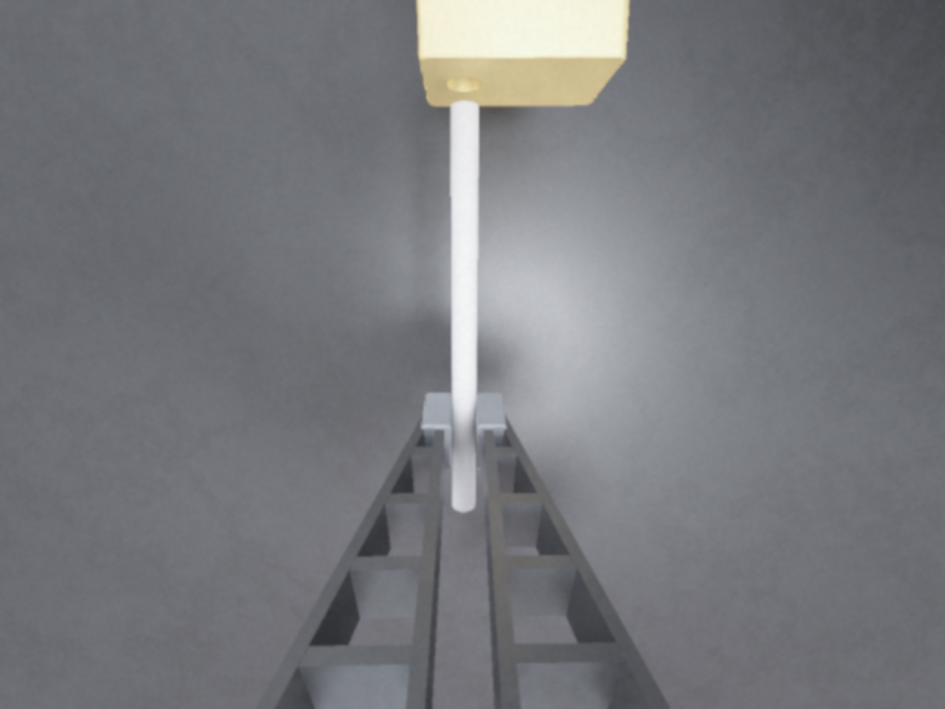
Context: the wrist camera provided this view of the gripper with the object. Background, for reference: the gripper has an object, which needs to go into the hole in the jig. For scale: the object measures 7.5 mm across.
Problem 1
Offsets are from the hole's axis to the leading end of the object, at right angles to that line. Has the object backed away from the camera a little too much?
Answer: Yes
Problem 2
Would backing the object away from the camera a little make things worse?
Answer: Yes
